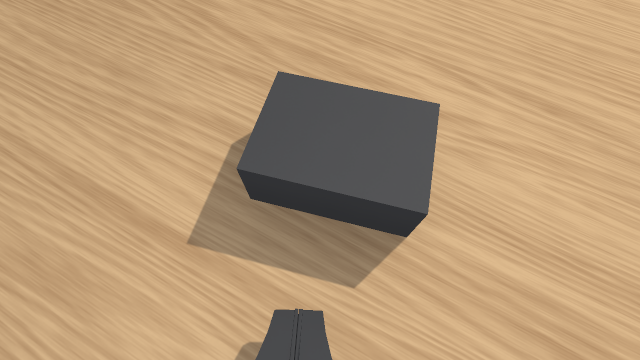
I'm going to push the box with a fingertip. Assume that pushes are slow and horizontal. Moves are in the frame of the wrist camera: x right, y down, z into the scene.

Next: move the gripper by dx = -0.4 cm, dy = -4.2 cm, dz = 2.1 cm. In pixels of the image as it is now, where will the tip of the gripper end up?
(291, 177)

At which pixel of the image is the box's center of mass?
(341, 153)

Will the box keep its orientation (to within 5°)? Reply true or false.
false

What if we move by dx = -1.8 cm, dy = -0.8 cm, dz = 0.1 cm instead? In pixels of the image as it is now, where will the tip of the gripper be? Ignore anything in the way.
(240, 289)

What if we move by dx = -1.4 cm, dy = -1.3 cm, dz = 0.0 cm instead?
(252, 271)
